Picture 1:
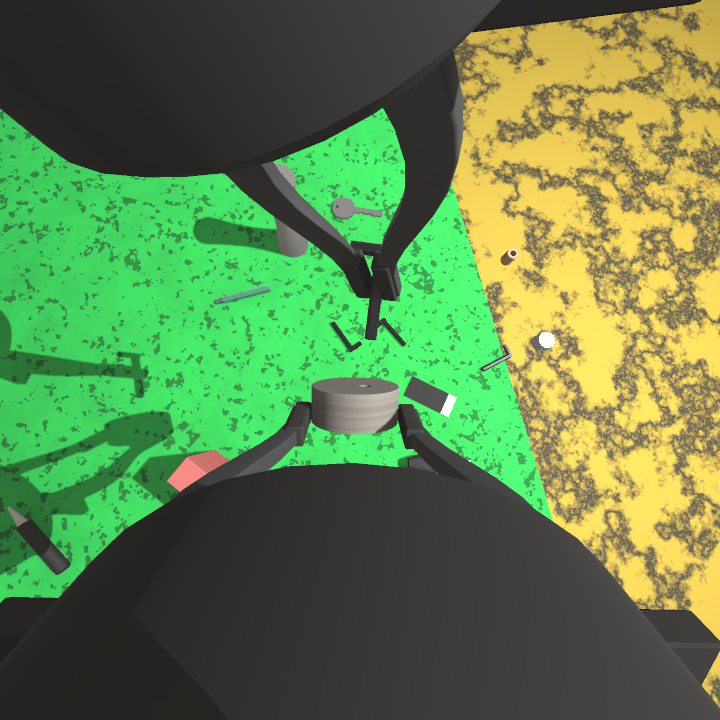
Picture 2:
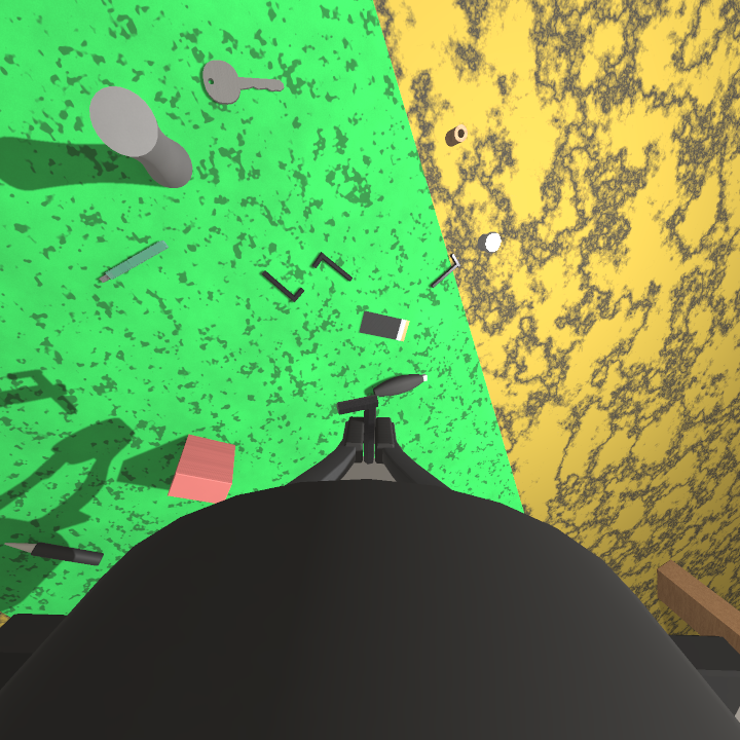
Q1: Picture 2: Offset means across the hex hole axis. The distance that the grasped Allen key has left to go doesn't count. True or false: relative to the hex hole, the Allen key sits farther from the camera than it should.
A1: True

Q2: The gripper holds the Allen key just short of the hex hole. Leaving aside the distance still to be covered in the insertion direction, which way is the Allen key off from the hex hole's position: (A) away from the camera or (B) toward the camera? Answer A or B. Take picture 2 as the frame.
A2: A

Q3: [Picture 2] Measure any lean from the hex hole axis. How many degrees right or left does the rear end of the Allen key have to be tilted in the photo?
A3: 6° left.

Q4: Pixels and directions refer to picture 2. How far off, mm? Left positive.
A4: -1.3 mm

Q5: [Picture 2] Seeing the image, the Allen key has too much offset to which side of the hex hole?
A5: The right
